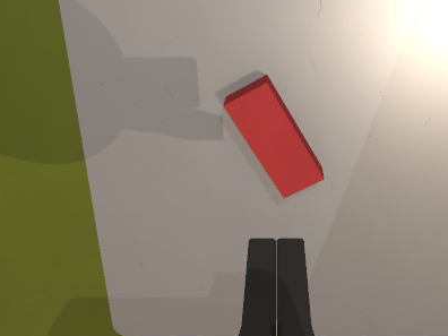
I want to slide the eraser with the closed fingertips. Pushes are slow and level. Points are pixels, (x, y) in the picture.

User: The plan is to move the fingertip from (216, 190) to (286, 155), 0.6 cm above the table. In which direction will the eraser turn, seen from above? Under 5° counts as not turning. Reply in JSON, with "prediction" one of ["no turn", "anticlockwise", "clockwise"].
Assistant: {"prediction": "anticlockwise"}
